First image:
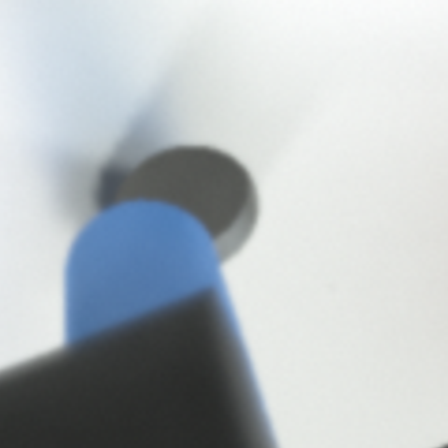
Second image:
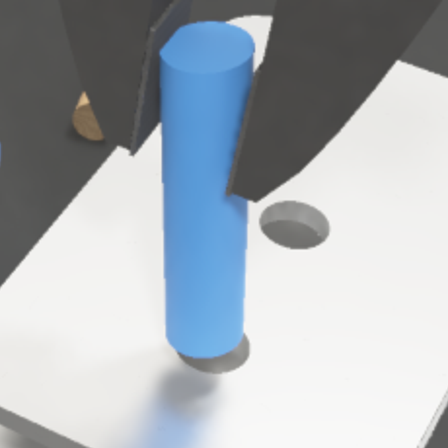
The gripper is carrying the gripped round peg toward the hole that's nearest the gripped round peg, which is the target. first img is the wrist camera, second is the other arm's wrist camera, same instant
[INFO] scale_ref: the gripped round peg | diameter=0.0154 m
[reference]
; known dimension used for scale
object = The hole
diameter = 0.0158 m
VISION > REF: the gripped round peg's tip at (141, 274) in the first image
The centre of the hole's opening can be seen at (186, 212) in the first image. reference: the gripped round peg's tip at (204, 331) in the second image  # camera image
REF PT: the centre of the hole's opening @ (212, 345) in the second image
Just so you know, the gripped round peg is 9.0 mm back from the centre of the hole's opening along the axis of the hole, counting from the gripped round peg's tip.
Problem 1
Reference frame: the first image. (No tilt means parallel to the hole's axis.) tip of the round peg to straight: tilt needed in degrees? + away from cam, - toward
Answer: -9°
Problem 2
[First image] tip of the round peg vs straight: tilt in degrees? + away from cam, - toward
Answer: +9°
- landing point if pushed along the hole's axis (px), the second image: (197, 362)
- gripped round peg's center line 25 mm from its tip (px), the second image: (205, 227)
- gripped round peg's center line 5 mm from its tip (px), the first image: (144, 294)
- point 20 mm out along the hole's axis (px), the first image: (219, 315)
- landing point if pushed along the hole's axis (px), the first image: (131, 230)
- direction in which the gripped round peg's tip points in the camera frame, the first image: [0.07, -0.22, 0.97]
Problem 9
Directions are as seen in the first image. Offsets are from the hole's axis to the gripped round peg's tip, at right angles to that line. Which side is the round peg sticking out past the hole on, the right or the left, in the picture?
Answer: left
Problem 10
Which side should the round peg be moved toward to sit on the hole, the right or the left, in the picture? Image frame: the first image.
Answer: right
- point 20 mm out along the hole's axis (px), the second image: (228, 272)
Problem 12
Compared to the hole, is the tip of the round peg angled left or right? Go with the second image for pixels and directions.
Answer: Right.
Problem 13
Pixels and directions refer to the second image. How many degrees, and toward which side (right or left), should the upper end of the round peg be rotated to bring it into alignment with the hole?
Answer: 9° to the right
